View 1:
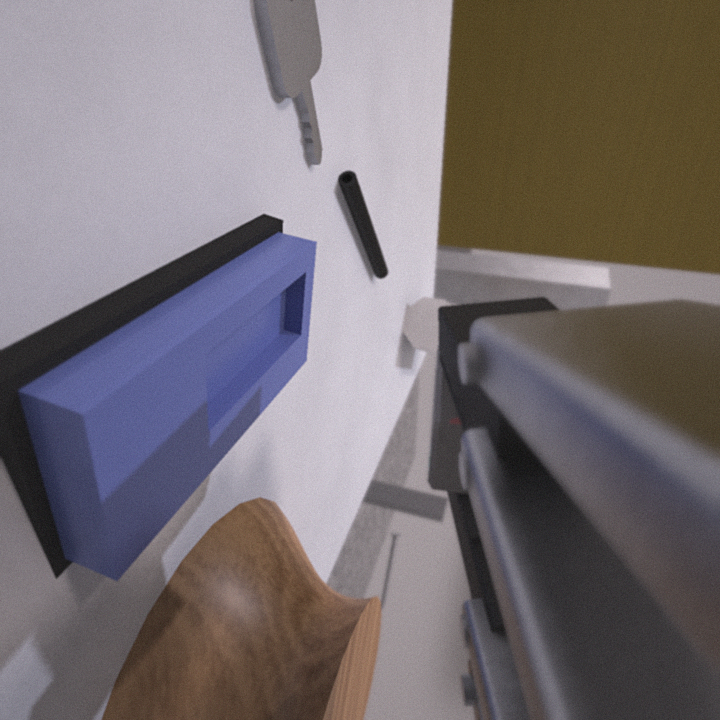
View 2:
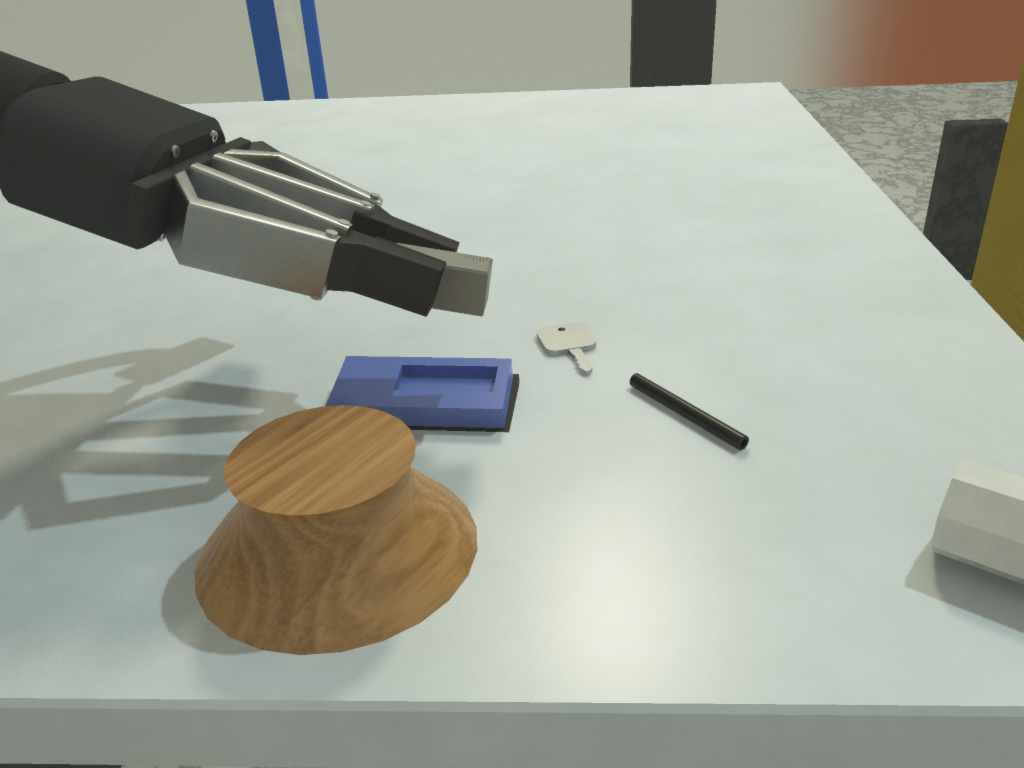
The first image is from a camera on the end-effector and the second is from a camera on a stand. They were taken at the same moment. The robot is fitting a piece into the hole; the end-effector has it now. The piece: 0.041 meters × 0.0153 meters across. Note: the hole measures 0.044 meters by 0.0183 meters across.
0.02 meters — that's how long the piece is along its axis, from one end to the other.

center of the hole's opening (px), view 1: (262, 342)
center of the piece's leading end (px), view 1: (434, 390)
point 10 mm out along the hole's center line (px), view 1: (303, 355)
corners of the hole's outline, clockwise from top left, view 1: (205, 354), (306, 271), (301, 335), (208, 432)
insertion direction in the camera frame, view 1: [-0.94, -0.28, 0.21]
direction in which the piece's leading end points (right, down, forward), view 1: [-0.99, -0.09, 0.13]
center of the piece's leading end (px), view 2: (436, 301)
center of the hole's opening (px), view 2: (446, 378)
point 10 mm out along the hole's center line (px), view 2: (443, 359)
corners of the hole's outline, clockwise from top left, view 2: (401, 364), (498, 366), (492, 392), (393, 390)
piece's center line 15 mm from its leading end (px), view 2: (439, 268)
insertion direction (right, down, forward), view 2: [0.06, 0.78, 0.62]
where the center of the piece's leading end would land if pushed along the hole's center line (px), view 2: (446, 376)
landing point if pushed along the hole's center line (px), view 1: (262, 338)
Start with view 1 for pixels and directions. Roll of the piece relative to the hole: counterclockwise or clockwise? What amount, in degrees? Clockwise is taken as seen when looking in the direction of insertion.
0°
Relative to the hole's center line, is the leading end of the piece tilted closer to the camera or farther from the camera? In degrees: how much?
5° closer
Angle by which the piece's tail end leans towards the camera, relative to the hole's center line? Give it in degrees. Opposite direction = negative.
-5
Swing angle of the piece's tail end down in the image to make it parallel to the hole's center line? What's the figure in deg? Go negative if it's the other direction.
11
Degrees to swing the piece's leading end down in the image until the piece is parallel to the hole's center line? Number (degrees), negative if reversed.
-11
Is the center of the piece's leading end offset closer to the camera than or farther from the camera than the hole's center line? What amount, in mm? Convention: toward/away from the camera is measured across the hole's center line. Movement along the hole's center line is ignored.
0.6 mm closer
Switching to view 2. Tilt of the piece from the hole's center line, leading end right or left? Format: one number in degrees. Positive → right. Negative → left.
-11
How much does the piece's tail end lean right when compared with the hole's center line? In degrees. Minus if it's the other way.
11
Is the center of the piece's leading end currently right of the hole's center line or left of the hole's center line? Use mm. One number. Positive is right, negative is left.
0.3
